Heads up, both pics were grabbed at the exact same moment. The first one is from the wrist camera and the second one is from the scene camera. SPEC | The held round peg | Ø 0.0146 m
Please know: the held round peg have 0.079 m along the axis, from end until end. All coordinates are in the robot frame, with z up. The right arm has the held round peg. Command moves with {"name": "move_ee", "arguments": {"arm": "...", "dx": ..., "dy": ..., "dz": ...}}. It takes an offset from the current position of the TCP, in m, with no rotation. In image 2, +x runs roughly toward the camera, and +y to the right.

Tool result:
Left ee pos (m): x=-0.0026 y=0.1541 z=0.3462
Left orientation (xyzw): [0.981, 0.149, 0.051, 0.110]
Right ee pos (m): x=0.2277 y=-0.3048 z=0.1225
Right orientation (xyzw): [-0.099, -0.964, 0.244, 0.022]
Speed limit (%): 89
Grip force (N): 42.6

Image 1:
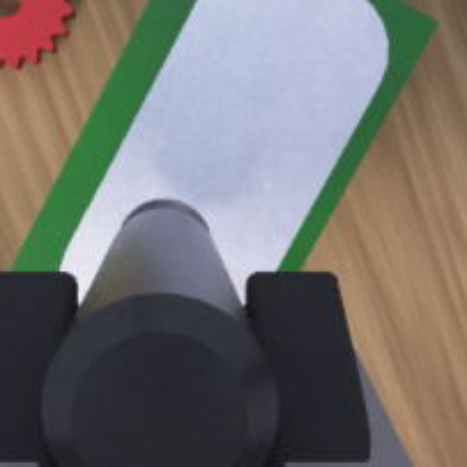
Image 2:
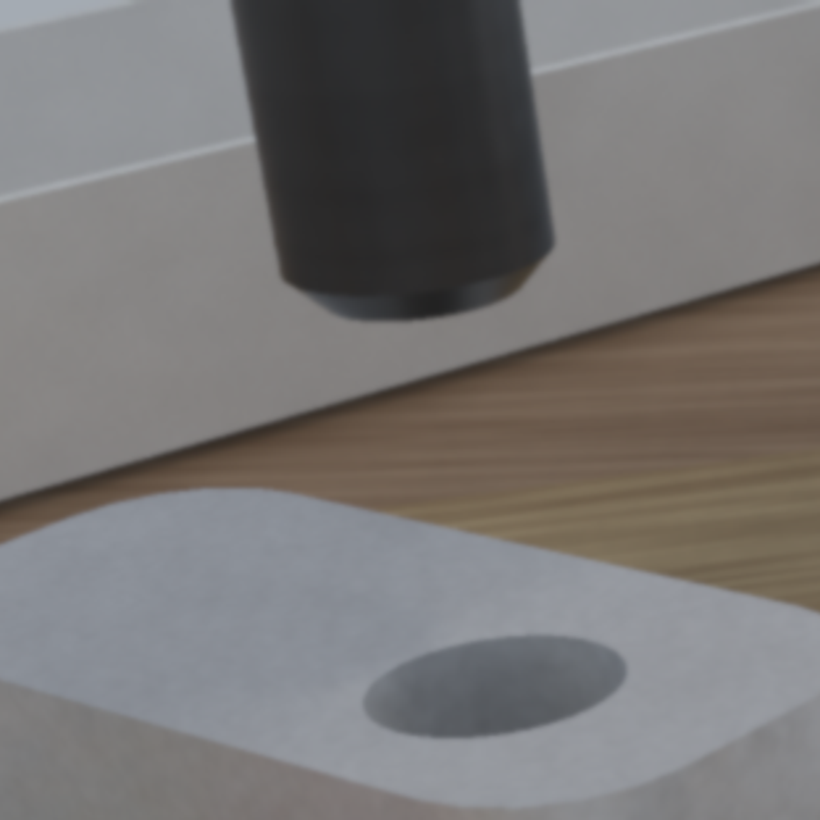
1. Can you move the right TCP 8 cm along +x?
{"name": "move_ee", "arguments": {"arm": "right", "dx": 0.0800, "dy": 0.0000, "dz": 0.0000}}
